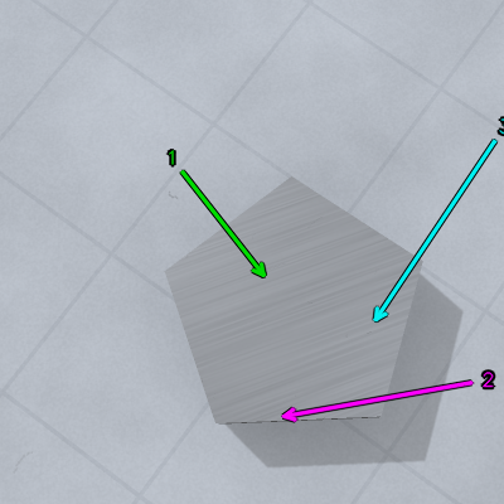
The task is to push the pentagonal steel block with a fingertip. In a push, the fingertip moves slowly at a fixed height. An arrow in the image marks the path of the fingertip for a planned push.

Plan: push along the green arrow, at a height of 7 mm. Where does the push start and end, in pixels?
From [182, 172] to [263, 275]

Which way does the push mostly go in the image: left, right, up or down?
down

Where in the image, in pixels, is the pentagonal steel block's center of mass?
[297, 311]

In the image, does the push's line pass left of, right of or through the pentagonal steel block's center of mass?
Through it

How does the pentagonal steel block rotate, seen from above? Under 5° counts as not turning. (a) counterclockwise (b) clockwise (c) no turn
c
